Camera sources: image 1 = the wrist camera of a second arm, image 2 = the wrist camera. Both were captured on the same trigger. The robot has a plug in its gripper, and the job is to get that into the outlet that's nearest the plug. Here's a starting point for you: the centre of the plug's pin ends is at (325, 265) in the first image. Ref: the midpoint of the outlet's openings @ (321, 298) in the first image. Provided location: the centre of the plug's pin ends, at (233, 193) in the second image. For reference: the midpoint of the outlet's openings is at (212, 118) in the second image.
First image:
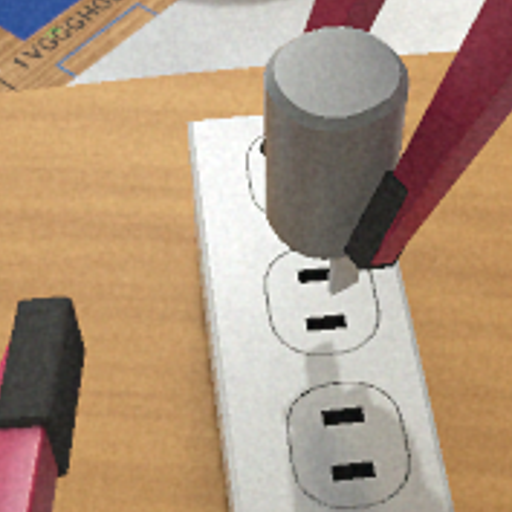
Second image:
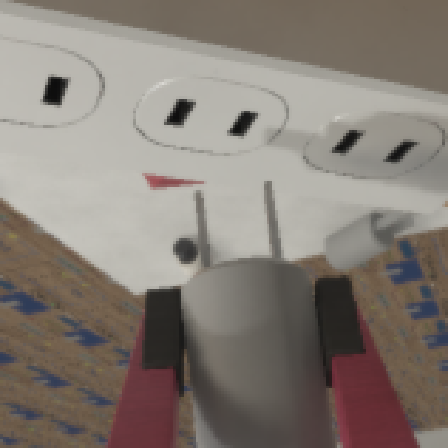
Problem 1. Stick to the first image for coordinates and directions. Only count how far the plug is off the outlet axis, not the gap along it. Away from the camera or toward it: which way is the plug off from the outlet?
toward
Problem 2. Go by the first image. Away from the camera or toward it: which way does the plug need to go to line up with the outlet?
away
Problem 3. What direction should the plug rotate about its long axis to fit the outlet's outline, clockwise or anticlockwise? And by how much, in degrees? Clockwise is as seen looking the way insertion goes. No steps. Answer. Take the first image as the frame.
24 degrees clockwise
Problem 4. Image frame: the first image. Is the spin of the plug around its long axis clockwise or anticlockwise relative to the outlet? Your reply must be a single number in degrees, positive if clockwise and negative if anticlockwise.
-24
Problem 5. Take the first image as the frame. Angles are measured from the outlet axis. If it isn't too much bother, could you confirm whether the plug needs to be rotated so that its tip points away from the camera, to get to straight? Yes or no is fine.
No
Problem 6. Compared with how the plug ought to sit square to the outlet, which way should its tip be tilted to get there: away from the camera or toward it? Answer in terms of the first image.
Toward it
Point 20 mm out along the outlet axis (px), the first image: (324, 239)
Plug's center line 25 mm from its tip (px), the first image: (330, 188)
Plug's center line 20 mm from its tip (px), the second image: (246, 293)
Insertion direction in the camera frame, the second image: [-0.08, -0.94, 0.32]
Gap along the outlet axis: 16 mm
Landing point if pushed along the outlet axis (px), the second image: (227, 121)
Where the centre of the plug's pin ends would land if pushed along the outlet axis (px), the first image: (324, 310)
